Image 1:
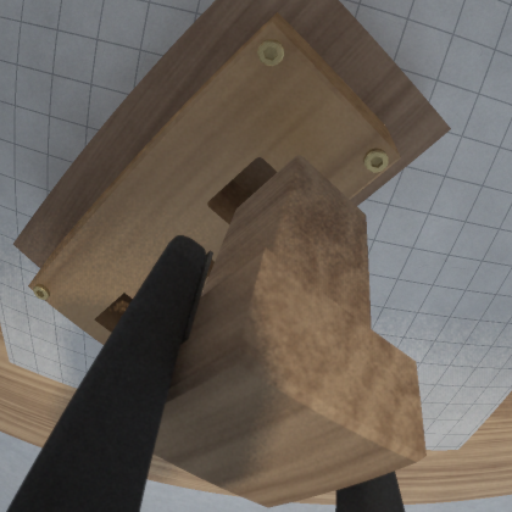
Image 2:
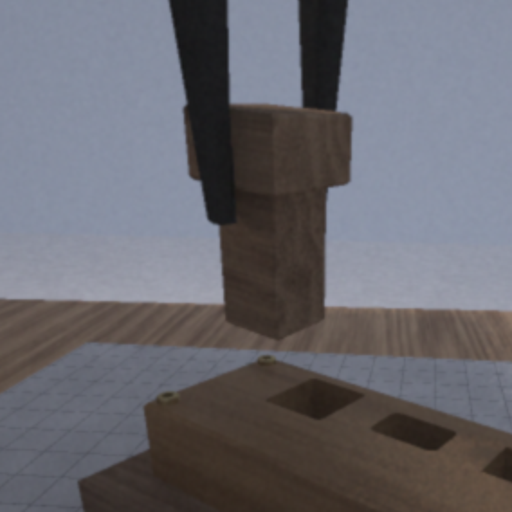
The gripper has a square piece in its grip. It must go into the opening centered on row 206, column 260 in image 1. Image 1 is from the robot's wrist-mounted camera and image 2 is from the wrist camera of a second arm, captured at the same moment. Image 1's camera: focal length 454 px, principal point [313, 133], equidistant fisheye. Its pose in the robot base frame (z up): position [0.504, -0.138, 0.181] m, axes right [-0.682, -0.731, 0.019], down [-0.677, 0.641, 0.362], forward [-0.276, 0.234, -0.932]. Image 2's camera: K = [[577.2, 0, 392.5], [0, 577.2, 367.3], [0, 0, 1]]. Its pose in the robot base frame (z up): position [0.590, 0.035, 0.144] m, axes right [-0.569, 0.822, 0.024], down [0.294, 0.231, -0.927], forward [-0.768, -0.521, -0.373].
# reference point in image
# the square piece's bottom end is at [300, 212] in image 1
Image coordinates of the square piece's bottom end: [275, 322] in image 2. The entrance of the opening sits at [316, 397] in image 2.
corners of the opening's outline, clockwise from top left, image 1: [205, 204], [259, 155], [316, 207], [261, 251]
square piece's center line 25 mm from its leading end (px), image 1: [288, 279]
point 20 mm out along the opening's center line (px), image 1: [253, 244]
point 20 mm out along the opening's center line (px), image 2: [314, 339]
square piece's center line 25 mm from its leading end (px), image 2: [273, 246]
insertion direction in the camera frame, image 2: [-0.02, 0.93, 0.37]
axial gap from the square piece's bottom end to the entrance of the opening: 22.4 mm
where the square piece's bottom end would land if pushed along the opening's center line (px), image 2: [279, 384]
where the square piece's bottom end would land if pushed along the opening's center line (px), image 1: [301, 171]
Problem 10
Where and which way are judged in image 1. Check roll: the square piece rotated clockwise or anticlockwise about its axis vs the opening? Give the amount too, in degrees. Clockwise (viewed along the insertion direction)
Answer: anticlockwise, 2 deg
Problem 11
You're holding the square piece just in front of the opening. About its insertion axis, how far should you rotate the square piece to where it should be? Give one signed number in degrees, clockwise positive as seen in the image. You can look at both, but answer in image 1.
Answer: +2°
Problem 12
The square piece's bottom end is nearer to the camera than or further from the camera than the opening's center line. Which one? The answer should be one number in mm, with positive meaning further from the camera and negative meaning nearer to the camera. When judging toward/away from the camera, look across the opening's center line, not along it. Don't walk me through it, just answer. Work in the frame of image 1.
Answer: -12.8
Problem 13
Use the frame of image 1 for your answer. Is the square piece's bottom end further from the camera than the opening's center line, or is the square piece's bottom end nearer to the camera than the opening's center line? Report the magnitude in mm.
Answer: nearer, 12.8 mm
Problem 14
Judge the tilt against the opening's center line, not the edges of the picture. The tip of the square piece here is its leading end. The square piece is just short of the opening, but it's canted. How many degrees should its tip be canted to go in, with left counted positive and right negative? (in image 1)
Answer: +5°
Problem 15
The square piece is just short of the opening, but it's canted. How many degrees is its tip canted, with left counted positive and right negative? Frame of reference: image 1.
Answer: -5°
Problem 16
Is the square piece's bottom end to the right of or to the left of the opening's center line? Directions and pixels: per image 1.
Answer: right
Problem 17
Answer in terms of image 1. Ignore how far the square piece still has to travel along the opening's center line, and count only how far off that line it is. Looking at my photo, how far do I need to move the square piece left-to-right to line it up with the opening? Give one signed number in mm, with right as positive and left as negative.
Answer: -10.9 mm
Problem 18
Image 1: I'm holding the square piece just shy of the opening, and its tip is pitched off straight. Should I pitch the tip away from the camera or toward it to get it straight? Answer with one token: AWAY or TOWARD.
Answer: AWAY
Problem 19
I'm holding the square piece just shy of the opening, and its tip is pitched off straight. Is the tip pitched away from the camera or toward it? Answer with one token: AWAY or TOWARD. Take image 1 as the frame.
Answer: TOWARD
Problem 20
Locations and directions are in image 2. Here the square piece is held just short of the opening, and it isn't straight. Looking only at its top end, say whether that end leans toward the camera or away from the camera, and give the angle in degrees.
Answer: Toward the camera, 5°
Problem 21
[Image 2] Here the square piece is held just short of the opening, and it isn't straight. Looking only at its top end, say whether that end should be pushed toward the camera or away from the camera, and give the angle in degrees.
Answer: Away from the camera, 5°
